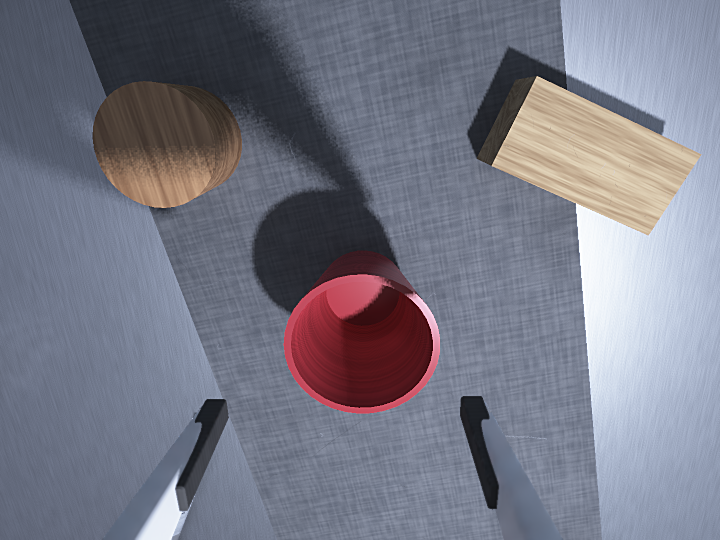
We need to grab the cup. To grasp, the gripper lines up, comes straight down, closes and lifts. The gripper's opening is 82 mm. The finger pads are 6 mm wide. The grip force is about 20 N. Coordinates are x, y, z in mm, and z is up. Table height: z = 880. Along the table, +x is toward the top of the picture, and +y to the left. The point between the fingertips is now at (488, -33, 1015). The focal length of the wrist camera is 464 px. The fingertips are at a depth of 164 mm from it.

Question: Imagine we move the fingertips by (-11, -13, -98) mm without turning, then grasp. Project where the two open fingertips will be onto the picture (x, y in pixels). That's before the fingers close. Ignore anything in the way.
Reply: (302, 318) and (448, 316)

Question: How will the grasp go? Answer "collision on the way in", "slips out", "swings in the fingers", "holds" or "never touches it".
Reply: collision on the way in
